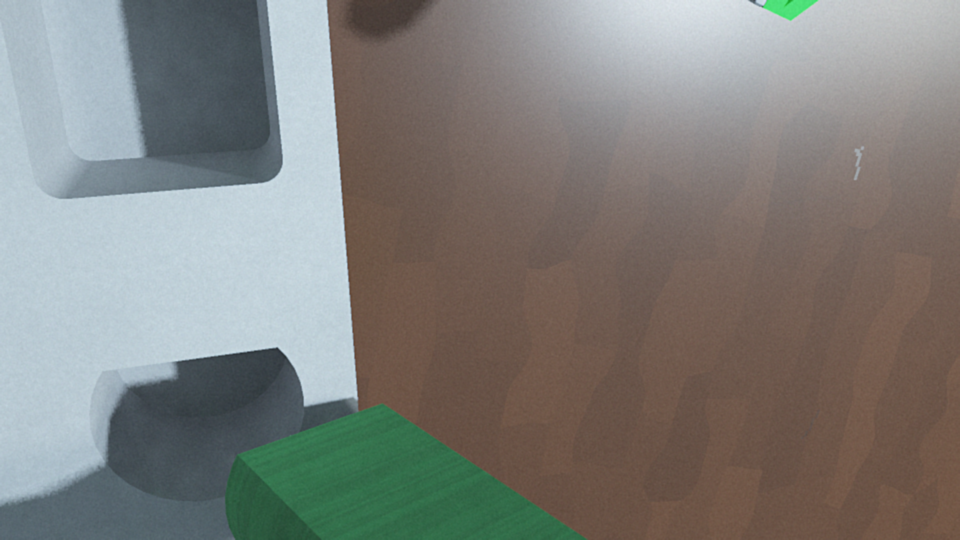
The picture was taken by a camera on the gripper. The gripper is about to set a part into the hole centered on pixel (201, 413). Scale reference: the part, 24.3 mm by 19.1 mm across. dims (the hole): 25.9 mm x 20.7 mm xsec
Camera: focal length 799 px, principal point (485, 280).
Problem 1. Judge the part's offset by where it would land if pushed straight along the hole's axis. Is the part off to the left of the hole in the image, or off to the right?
It's off to the right.
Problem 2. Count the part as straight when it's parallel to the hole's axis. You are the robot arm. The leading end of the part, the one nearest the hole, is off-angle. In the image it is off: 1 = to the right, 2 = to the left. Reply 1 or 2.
2
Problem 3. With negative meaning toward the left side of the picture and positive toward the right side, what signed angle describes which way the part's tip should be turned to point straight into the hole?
+21°
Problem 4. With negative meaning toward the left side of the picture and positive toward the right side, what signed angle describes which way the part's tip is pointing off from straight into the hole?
-21°
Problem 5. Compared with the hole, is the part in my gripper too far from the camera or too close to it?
It's too far from the camera.
